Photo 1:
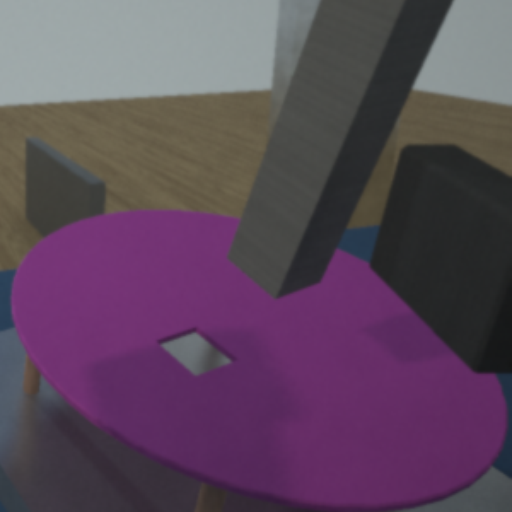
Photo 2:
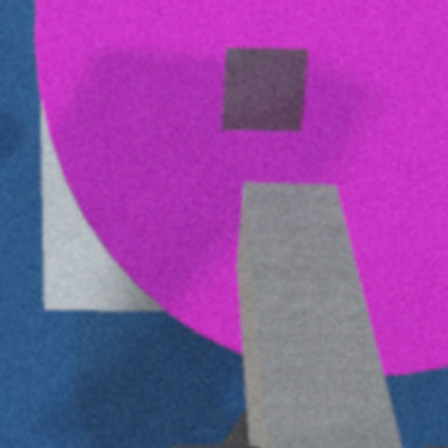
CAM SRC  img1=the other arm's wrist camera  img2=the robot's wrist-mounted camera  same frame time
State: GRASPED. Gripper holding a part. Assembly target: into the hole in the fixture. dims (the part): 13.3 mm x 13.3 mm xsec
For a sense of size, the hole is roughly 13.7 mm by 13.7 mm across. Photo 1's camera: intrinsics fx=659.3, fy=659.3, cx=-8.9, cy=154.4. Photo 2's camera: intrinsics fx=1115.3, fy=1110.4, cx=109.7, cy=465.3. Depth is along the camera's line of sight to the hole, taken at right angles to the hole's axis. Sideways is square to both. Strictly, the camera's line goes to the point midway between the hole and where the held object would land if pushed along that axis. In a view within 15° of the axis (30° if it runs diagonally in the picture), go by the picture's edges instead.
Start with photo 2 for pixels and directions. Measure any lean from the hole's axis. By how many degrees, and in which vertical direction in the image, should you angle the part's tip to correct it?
9.2° down
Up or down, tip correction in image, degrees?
Down 9.2°
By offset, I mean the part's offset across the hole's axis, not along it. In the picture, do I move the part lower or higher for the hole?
Move it higher in the picture.
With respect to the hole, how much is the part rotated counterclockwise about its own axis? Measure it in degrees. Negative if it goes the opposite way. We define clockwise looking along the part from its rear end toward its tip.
0.0
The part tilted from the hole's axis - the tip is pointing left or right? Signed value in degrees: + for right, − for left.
+2.6
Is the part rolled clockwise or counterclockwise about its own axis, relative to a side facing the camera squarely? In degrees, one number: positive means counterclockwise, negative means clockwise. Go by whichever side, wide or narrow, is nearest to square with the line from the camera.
-13.6
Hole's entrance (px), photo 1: [196, 349]
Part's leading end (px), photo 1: [272, 271]
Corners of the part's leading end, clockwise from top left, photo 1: [226, 258], [270, 244], [320, 283], [274, 300]
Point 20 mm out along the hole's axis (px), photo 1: [211, 279]
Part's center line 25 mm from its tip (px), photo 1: [314, 170]
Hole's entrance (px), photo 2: [264, 91]
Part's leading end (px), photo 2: [285, 224]
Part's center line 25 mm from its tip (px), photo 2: [297, 308]
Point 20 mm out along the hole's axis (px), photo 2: [279, 115]
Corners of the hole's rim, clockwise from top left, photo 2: [226, 47], [310, 48], [302, 133], [221, 132]
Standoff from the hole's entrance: 30.1 mm
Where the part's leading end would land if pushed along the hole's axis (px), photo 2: [263, 174]
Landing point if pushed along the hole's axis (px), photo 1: [243, 385]
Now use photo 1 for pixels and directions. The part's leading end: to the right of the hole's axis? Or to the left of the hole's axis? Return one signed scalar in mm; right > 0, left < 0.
+11.6
